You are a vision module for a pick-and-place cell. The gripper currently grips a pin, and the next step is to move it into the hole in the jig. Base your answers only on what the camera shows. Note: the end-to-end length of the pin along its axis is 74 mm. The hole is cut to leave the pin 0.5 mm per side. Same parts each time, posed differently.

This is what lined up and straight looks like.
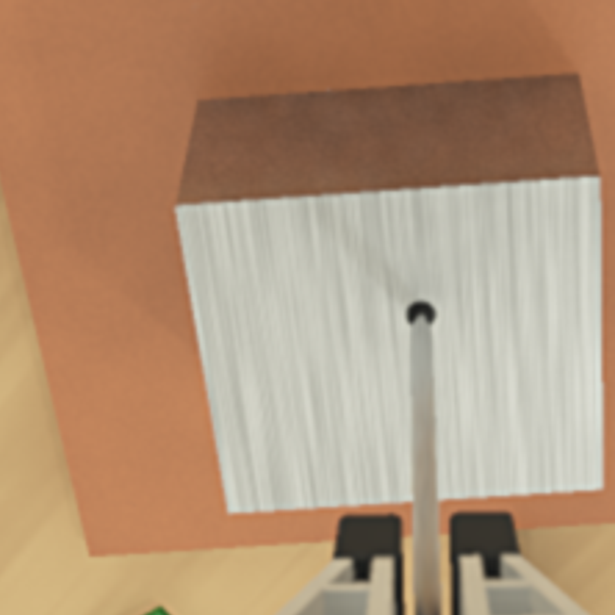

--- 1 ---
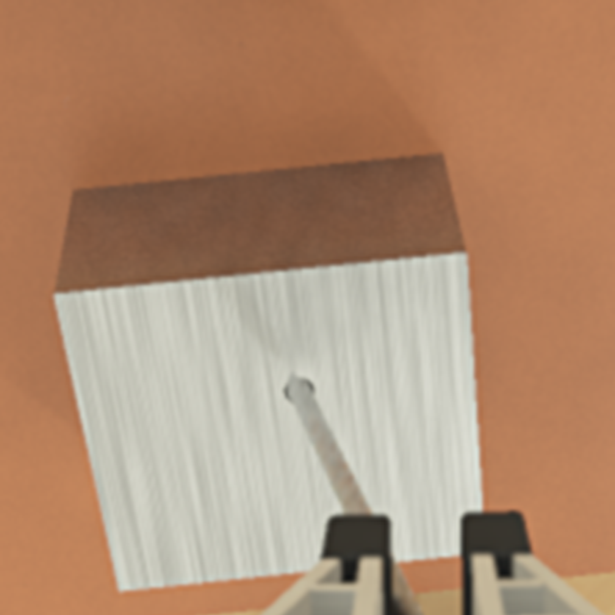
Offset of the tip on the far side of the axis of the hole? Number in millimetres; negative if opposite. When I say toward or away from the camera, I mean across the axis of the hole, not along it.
-3.3
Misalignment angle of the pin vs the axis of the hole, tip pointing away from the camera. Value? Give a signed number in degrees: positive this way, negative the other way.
5.1
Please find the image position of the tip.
[291, 374]
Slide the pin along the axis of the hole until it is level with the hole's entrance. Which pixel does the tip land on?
[290, 368]
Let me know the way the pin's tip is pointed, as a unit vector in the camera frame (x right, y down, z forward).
[-0.26, -0.53, 0.81]

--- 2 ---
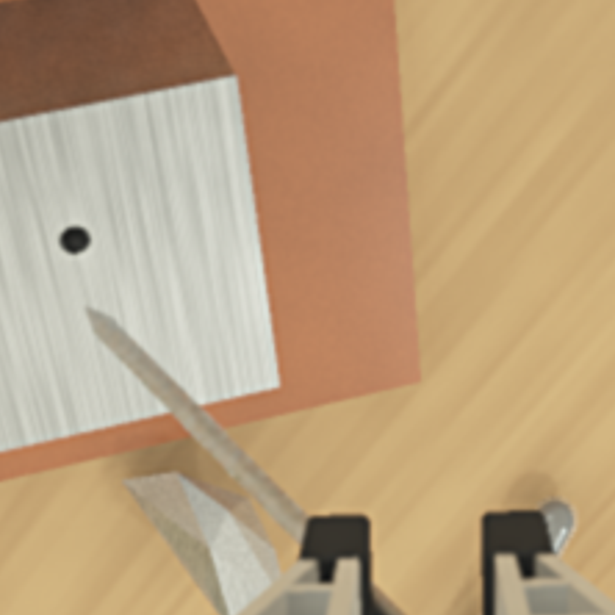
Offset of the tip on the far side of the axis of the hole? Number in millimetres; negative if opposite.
0.4
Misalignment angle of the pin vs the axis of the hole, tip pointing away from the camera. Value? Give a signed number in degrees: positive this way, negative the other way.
-7.6
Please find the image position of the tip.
[85, 307]
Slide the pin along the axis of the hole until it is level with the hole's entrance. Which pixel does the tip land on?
[64, 246]
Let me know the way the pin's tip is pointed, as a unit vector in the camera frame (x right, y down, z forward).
[-0.60, -0.61, 0.51]

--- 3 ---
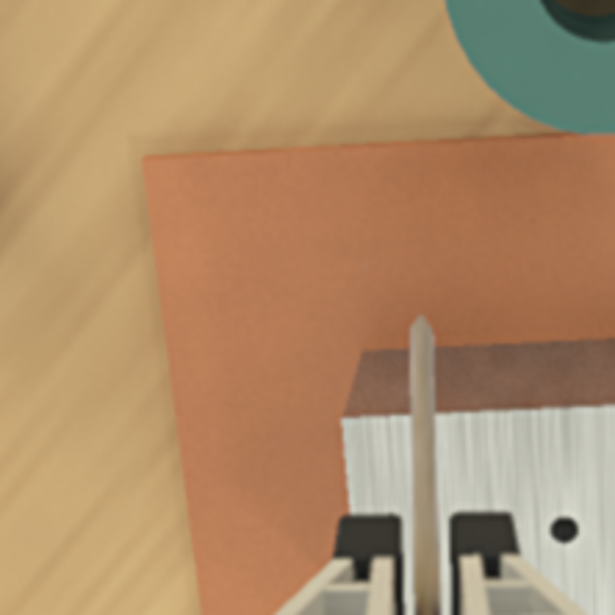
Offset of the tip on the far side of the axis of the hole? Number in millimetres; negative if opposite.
-28.3
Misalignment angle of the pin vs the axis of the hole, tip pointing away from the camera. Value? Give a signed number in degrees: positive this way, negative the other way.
-14.0
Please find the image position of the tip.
[420, 315]
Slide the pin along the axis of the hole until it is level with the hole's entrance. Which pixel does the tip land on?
[421, 312]
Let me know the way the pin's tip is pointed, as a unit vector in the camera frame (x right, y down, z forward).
[-0.02, -0.64, 0.76]

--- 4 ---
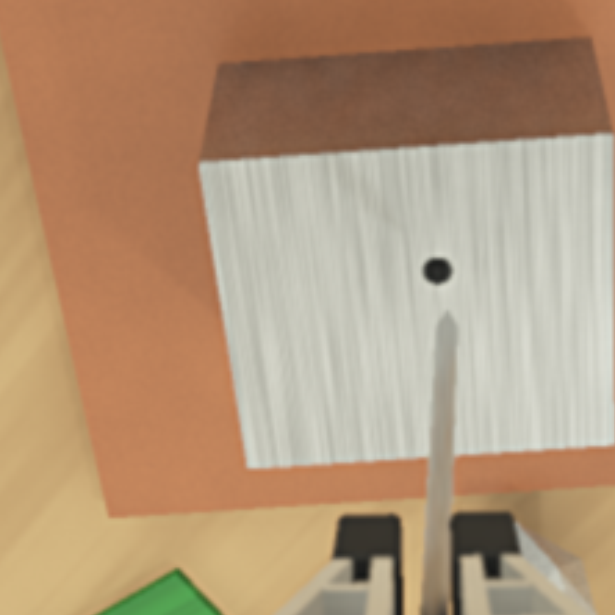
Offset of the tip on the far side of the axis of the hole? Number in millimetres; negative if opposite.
1.3
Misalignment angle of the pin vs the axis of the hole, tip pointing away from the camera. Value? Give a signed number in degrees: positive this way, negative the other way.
-0.4
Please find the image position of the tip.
[447, 311]
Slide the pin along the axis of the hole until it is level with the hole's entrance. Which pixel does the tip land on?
[446, 279]
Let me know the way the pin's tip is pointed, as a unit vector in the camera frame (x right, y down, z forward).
[0.03, -0.65, 0.76]

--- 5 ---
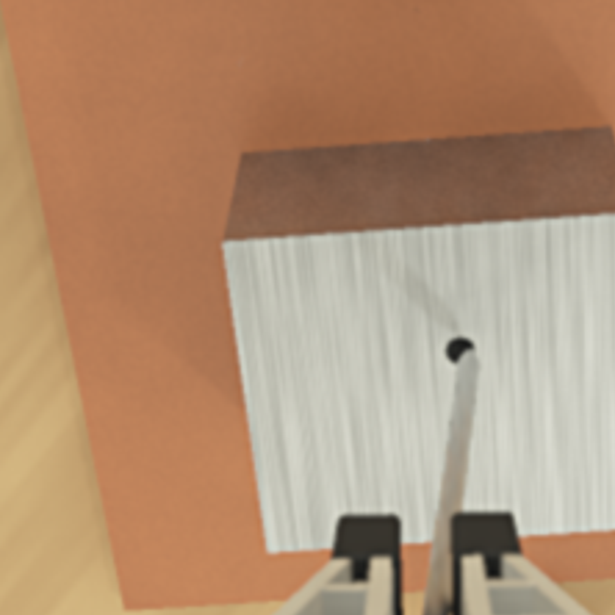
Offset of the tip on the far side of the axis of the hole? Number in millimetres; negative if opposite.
-0.8
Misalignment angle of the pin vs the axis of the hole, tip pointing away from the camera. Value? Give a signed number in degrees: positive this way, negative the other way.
0.5
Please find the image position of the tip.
[470, 350]
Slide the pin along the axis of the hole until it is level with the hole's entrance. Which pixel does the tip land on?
[470, 344]
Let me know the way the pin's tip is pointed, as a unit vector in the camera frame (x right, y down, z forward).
[0.07, -0.58, 0.81]

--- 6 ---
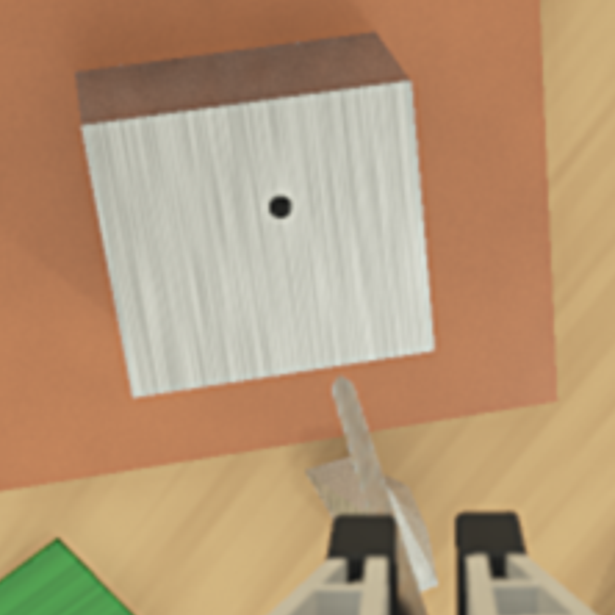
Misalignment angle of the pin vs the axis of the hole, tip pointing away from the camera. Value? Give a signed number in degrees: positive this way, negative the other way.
1.3
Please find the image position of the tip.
[339, 376]
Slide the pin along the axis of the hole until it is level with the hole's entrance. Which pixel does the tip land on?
[273, 208]
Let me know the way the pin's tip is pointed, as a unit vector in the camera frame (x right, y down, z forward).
[-0.17, -0.53, 0.83]

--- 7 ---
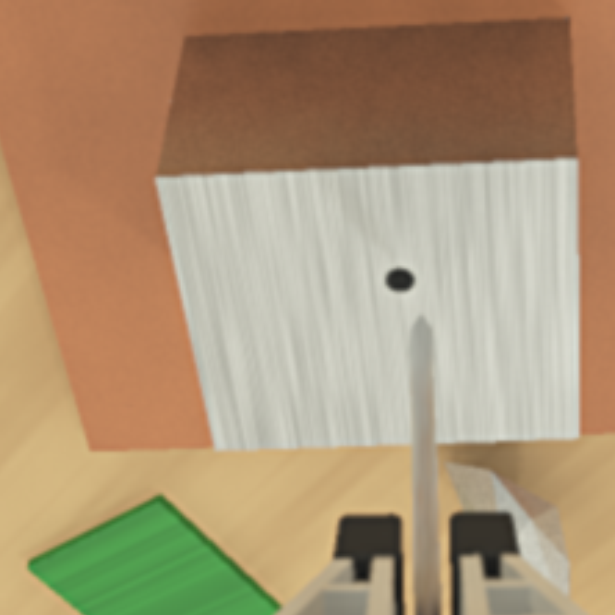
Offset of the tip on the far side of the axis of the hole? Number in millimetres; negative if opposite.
0.7
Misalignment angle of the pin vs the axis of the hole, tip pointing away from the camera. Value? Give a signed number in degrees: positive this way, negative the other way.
10.1
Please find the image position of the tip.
[420, 315]
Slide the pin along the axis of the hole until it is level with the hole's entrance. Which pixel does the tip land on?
[422, 285]
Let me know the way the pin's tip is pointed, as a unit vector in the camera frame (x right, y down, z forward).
[-0.02, -0.64, 0.76]
